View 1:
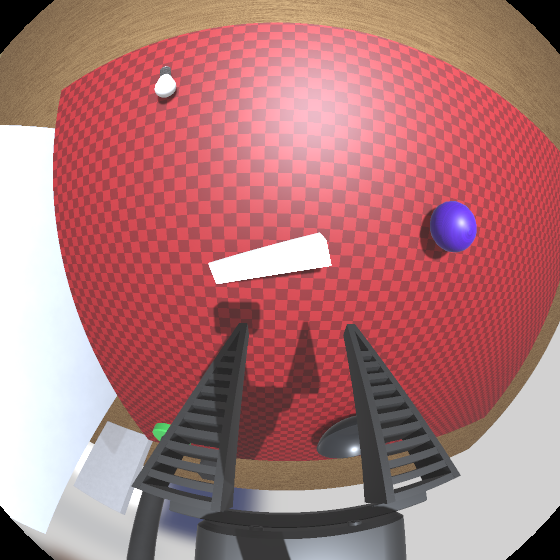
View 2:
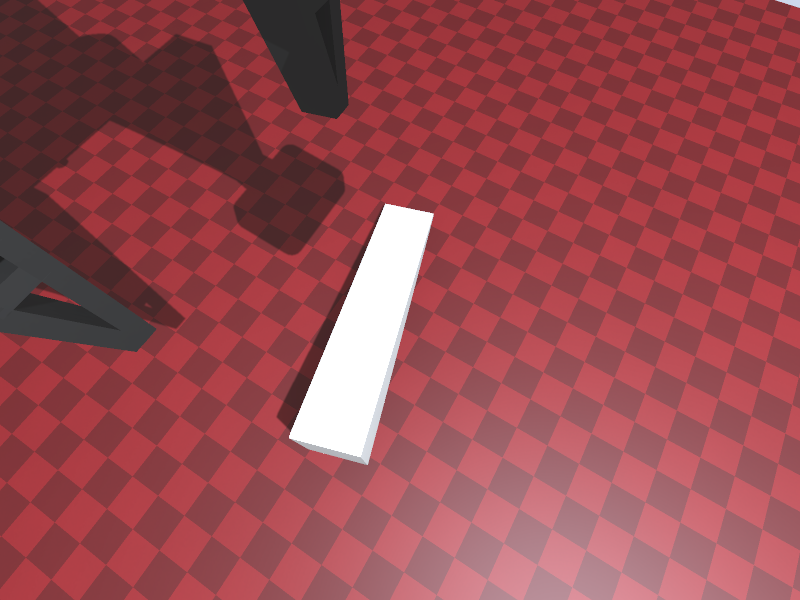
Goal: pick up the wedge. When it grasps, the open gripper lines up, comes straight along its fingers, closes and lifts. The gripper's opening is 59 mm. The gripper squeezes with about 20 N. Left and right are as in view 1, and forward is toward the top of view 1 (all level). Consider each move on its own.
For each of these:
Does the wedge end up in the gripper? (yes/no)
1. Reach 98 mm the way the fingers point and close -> no
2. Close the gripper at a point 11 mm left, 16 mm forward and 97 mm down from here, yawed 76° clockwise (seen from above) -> yes
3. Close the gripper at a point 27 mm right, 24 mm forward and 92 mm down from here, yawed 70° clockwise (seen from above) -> yes
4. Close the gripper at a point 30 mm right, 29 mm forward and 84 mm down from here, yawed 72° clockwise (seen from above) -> yes
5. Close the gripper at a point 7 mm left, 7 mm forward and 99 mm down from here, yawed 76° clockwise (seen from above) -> yes
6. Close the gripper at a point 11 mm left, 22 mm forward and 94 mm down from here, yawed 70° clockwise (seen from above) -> yes
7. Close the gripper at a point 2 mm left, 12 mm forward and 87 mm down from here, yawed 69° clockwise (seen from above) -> yes
